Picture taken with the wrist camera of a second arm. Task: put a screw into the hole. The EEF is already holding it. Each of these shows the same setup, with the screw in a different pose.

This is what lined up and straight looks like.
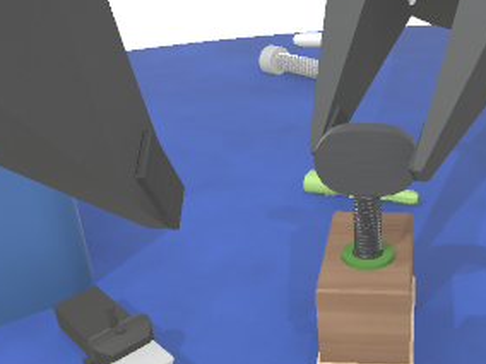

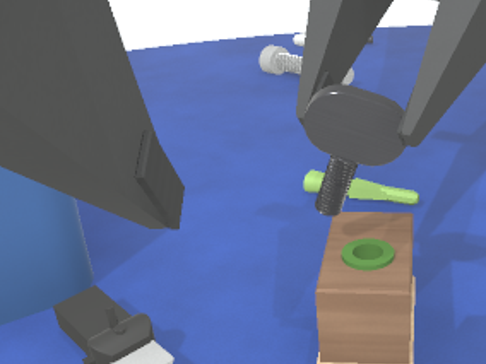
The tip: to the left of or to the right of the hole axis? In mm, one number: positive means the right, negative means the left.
-11
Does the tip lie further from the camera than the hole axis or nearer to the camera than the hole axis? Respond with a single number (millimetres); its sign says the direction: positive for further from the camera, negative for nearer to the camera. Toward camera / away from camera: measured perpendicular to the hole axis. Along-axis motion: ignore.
6
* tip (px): (327, 208)

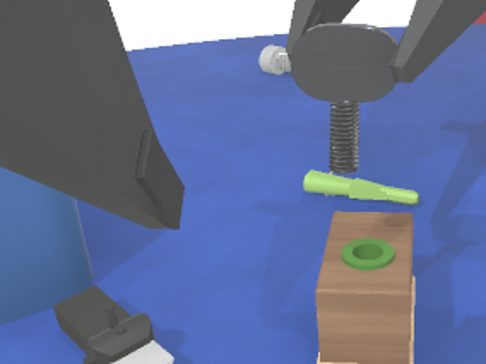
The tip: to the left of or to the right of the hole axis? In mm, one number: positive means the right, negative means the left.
-6
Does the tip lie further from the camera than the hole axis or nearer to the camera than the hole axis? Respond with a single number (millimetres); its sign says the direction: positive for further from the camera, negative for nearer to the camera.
-3
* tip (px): (343, 169)

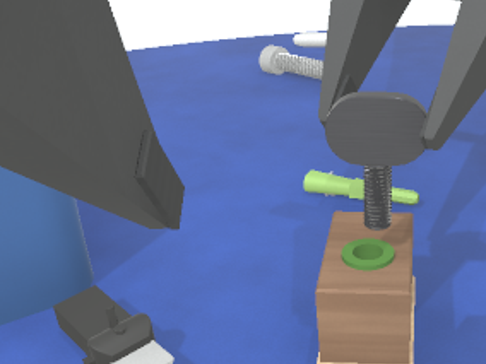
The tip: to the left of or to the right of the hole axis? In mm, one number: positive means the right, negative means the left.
3
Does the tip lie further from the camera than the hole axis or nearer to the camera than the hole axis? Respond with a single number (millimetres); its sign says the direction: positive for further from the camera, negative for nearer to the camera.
2
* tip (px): (377, 224)

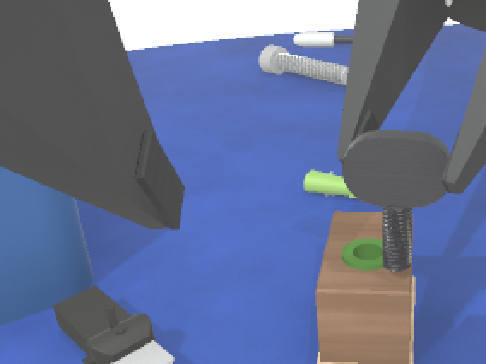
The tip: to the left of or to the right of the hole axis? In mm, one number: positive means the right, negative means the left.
8
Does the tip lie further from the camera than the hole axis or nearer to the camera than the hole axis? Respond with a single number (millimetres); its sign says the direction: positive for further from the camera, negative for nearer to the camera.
-10
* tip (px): (397, 264)

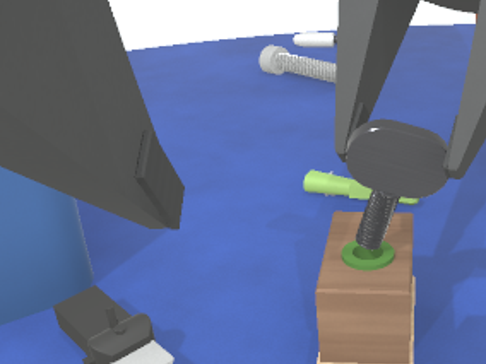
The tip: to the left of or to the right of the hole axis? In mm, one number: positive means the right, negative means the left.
0
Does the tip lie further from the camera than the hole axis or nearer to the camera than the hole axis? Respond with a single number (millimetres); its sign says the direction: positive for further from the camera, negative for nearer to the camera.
0
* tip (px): (368, 241)

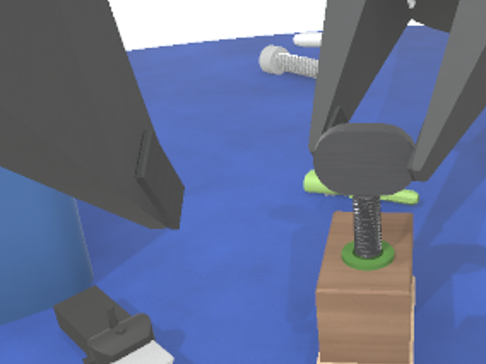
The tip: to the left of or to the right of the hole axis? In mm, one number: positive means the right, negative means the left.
0
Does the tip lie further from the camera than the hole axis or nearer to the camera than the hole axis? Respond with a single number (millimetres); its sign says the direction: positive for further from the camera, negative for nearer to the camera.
0
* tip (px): (368, 251)

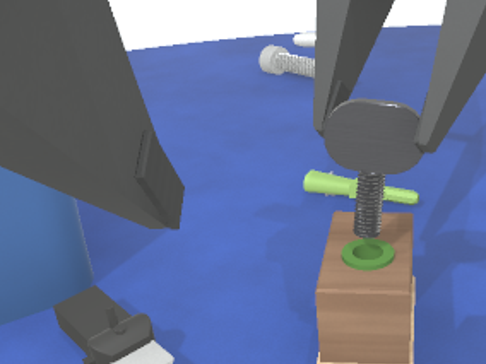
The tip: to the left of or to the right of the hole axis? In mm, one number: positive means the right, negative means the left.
0
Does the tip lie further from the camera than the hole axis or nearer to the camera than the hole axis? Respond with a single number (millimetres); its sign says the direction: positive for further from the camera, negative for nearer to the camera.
1
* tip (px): (366, 233)
